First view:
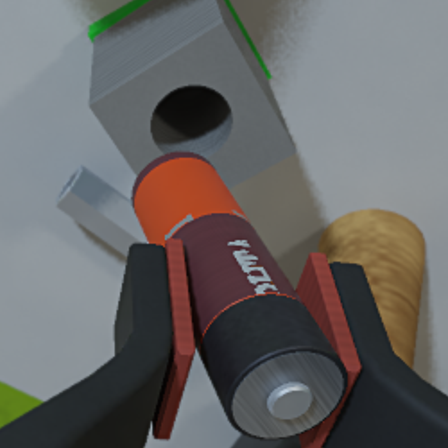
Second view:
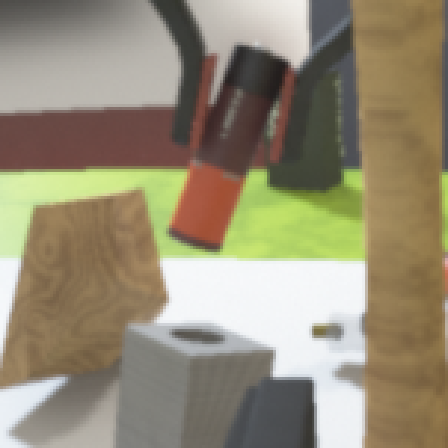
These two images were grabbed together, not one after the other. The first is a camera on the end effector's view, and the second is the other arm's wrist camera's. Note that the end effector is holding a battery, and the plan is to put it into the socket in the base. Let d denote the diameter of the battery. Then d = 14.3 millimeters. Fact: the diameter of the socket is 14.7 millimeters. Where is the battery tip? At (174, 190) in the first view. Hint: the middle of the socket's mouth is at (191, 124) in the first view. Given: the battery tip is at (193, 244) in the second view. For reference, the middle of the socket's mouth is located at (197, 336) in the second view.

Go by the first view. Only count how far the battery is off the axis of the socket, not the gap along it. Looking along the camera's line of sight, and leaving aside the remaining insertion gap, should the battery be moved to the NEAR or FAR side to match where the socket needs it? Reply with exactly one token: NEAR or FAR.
NEAR

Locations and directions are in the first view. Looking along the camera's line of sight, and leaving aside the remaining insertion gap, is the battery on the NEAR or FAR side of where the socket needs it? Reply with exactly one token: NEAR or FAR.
FAR

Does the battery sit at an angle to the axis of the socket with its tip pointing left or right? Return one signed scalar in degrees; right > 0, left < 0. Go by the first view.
-11

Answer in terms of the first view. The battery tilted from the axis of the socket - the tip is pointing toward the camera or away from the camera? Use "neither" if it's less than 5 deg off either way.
neither

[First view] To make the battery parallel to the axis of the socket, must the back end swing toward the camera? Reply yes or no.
yes
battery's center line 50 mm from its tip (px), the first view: (287, 397)
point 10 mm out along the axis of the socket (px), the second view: (202, 297)
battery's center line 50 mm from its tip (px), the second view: (263, 51)
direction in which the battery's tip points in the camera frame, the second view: [-0.36, 0.91, 0.20]
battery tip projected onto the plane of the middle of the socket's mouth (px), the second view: (181, 336)
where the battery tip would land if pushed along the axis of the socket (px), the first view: (167, 132)
